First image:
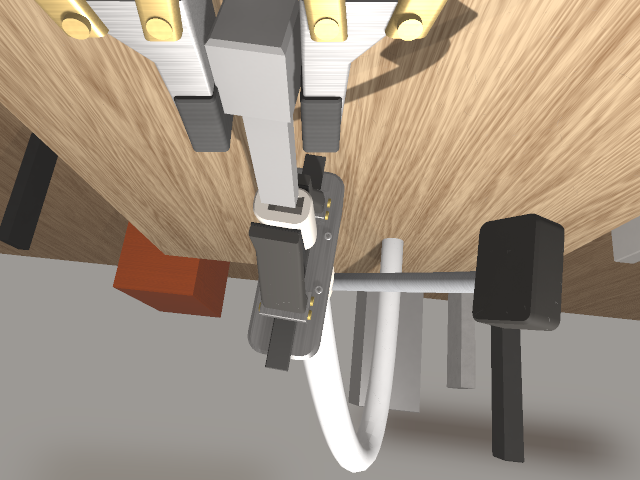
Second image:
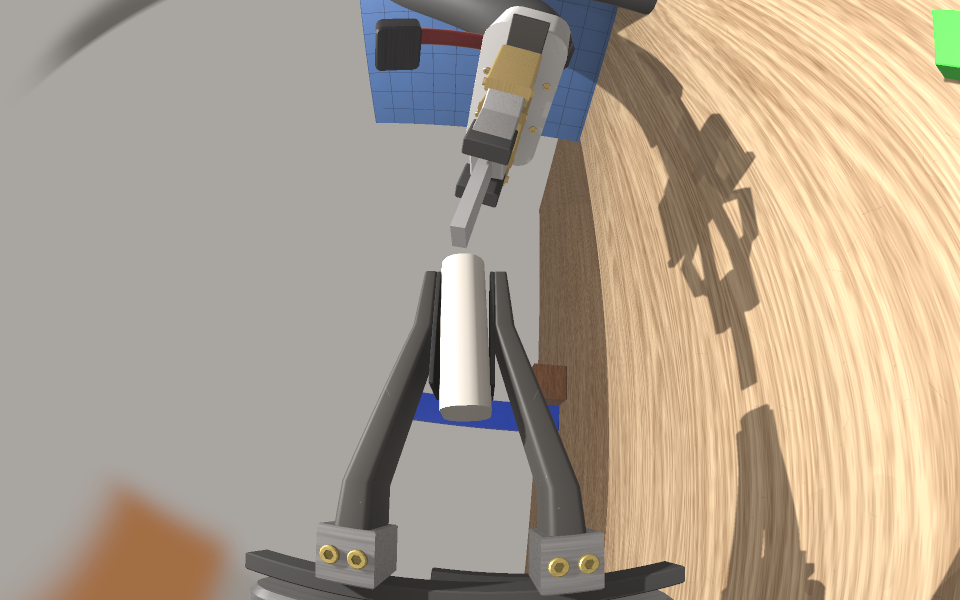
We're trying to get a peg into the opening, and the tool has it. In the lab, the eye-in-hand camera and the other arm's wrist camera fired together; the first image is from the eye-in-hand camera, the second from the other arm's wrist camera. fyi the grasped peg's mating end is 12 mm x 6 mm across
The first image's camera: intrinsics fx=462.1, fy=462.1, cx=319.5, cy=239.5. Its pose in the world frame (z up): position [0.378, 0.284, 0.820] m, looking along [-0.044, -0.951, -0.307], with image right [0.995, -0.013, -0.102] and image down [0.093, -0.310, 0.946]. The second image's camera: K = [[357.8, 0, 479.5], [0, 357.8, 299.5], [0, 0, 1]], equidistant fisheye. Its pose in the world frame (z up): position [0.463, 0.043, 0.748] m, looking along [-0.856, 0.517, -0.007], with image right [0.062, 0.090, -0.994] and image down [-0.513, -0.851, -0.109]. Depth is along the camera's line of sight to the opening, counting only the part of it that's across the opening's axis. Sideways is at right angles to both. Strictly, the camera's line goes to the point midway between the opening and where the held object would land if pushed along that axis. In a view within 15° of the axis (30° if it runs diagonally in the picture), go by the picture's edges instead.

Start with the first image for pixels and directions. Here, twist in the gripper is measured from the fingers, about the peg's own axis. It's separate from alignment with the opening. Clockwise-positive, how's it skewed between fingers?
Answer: +10°
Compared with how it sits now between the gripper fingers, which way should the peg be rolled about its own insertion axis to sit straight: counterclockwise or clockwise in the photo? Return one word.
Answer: counterclockwise
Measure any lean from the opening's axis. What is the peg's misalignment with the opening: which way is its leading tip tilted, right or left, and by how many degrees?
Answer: Left, 7 degrees
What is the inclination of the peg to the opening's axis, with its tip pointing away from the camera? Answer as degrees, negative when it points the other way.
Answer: -14
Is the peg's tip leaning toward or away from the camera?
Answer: It's leaning toward the camera.
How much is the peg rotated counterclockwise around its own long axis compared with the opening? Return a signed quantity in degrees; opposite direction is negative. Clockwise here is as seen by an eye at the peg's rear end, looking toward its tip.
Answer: 0
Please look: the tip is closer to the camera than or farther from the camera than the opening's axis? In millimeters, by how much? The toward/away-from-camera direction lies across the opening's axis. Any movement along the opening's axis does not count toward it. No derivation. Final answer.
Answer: Closer, 2.1 mm
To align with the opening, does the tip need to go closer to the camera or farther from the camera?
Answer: Farther
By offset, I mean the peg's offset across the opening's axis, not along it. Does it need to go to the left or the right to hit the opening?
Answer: right
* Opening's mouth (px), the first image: (286, 203)
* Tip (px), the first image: (280, 198)
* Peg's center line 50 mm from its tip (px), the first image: (264, 92)
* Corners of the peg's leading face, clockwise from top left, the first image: (265, 188), (298, 193), (295, 208), (261, 202)
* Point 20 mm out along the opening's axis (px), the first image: (280, 187)
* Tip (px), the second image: (458, 237)
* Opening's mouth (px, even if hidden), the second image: (465, 269)
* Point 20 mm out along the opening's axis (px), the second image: (464, 229)
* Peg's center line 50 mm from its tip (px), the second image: (486, 164)
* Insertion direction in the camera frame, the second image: [0.04, 0.86, -0.51]
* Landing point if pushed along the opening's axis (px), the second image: (458, 269)
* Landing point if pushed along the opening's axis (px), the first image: (284, 209)
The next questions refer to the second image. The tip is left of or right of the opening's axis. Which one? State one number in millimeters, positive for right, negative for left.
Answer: -2.5
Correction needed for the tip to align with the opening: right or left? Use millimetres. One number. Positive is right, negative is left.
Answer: 2.5
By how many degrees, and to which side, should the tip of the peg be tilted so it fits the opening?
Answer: 16° to the right
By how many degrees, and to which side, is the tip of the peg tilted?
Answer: 16° to the left
